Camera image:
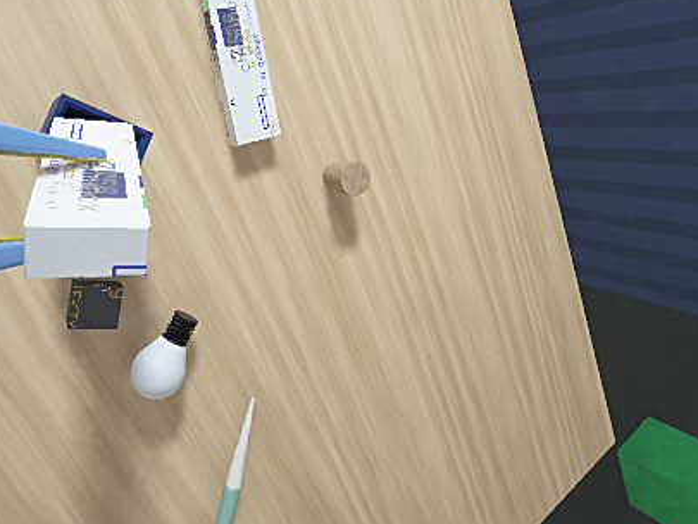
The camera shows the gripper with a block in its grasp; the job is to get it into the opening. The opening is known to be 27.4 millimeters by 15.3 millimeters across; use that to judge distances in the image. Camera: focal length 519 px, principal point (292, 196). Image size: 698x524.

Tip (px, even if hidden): (93, 138)
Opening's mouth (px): (98, 141)
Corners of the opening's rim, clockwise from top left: (68, 106), (142, 137), (126, 175), (50, 146)
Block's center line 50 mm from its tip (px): (91, 194)
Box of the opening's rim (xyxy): [50, 106, 142, 175]
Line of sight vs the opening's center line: 7°
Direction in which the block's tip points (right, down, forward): [-0.32, -0.40, 0.86]
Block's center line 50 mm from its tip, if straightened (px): (115, 141)
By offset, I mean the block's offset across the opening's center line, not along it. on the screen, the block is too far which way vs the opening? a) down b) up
b
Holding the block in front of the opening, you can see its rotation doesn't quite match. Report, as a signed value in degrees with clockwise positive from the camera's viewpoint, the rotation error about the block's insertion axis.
-21 degrees
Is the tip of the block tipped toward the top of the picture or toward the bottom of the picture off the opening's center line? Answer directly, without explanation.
Up
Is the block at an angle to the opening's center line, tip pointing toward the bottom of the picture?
No
